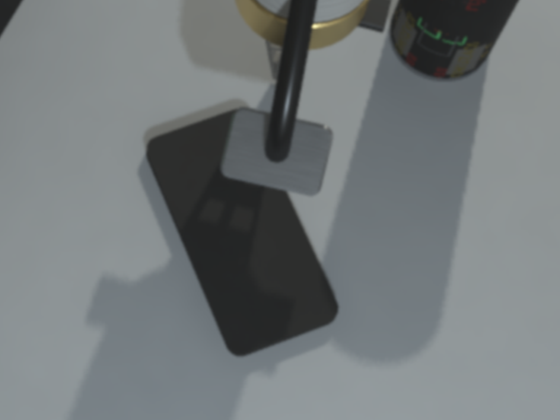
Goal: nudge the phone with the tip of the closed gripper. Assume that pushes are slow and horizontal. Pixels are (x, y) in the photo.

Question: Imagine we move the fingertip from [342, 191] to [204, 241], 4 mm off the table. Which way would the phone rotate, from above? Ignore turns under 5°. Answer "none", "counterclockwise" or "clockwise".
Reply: none
